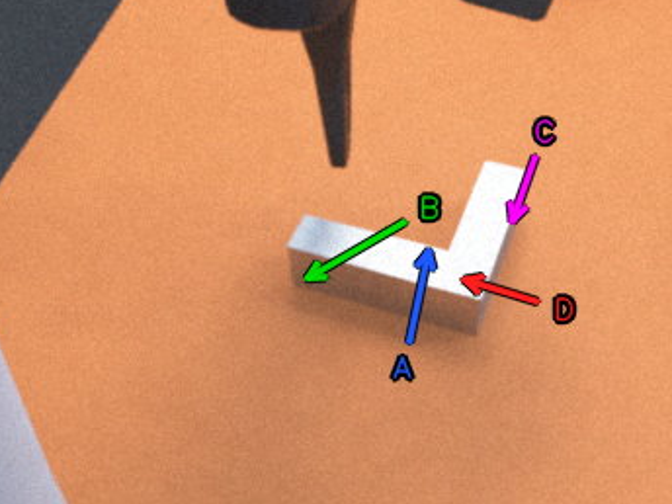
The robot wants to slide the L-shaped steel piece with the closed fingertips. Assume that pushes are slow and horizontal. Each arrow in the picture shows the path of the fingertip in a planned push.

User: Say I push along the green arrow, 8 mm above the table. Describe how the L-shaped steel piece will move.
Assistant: It slides, and turns counterclockwise by about 25° (seen from above).
